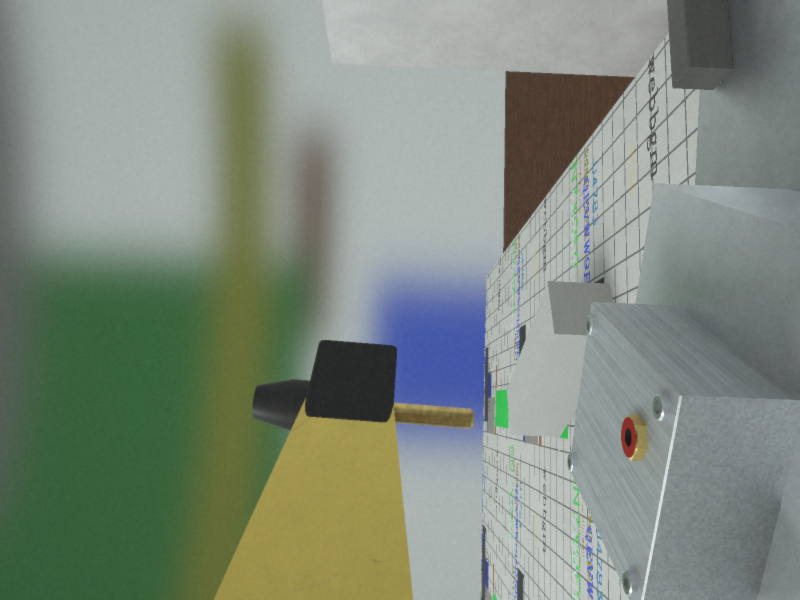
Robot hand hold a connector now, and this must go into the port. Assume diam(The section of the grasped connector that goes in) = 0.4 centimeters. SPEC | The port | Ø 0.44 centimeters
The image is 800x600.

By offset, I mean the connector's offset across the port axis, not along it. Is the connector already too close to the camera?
Yes

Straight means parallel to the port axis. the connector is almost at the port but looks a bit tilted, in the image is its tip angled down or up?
its tip is angled down.

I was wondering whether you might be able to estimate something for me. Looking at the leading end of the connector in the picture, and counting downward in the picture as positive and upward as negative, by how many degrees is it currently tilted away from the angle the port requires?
+2.2°

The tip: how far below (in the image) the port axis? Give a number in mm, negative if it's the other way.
-2.6
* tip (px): (473,419)
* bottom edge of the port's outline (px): (628,446)
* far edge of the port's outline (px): (625,437)
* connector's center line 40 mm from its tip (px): (274,403)
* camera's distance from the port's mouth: 16.2 cm
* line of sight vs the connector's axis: 82.2°
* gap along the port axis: 38.9 mm
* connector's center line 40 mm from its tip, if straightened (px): (274,411)
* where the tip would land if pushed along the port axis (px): (665,426)
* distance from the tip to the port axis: 20.7 mm
